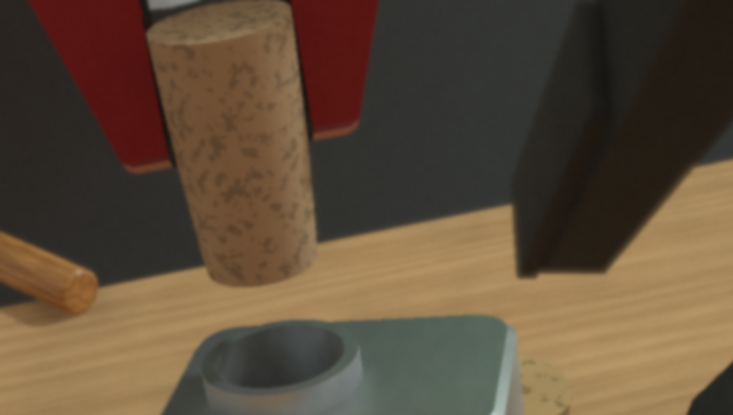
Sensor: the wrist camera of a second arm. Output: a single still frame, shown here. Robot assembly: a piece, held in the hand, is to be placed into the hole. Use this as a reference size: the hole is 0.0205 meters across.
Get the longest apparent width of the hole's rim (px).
131
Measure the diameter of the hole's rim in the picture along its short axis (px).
59
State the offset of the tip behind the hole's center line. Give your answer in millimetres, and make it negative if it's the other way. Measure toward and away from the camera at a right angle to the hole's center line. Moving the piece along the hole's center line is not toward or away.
7
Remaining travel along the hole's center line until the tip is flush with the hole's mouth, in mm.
13 mm
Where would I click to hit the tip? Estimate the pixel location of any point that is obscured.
(262, 262)
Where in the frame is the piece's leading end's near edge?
(266, 285)
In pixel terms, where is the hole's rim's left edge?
(214, 367)
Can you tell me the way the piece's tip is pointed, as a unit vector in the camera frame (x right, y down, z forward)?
[0.17, 0.87, 0.46]
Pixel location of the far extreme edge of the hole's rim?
(274, 327)
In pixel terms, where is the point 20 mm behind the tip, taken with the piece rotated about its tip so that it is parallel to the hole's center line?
(240, 141)
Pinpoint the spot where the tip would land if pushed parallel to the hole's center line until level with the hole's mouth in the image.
(275, 335)
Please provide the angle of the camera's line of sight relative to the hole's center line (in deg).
63
